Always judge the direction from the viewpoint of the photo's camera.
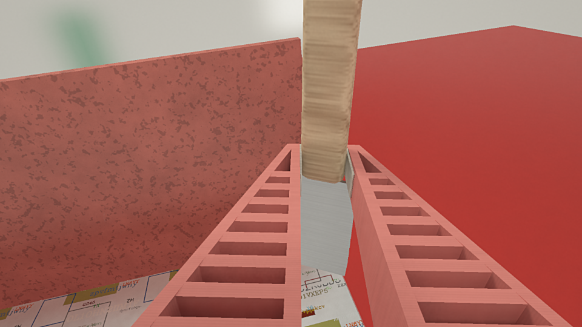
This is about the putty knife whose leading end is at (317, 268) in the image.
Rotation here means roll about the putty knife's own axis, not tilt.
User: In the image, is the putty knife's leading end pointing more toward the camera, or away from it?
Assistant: Away

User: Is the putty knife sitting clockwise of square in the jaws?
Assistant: Yes

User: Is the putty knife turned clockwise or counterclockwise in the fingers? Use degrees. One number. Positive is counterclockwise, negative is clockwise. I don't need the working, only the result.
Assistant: -17
